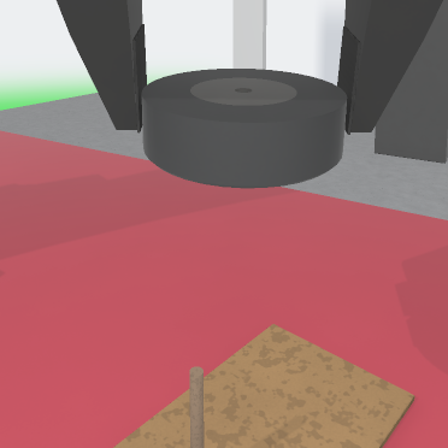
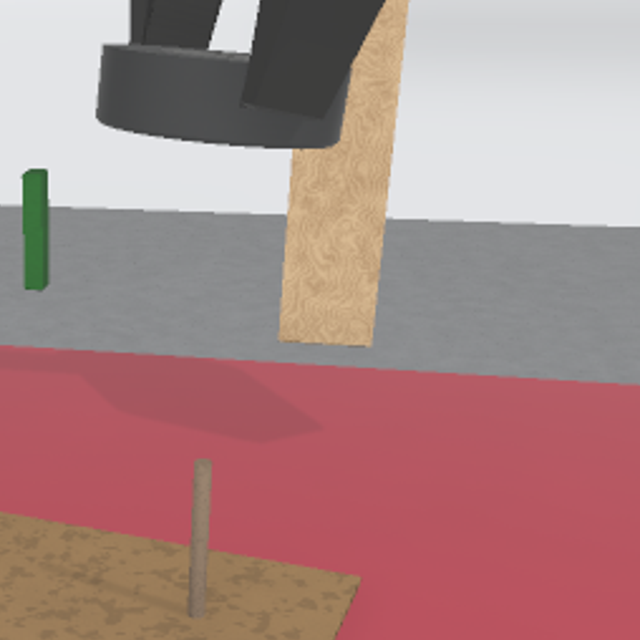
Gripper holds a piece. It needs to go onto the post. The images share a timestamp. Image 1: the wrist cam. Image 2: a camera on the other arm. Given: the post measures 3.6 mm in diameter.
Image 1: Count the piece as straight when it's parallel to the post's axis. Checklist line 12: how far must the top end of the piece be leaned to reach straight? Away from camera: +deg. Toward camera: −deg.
6.2°
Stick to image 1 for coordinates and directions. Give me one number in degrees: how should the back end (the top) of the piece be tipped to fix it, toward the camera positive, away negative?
-6.2°
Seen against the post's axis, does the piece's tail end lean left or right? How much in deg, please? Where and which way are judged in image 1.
right, 0.7°
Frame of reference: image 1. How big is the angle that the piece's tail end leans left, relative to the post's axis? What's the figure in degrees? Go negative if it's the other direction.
-0.7
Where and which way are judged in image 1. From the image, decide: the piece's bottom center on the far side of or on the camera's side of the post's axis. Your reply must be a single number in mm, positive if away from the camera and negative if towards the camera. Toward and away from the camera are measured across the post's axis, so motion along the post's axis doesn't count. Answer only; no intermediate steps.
-5.0
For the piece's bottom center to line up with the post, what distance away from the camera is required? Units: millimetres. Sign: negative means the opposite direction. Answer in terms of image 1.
+5.0
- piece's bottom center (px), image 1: [242, 145]
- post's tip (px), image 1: [196, 371]
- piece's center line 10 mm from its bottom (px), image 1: [243, 104]
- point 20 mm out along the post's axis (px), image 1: [195, 299]
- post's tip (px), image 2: [203, 462]
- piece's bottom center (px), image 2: [216, 132]
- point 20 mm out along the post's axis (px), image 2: [207, 366]
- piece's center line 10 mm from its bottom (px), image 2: [223, 75]
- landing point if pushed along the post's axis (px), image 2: [202, 438]
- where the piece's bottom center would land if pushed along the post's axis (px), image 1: [241, 385]
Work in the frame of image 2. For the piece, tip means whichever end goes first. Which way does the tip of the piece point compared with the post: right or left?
Left
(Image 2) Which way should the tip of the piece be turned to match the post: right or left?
Right
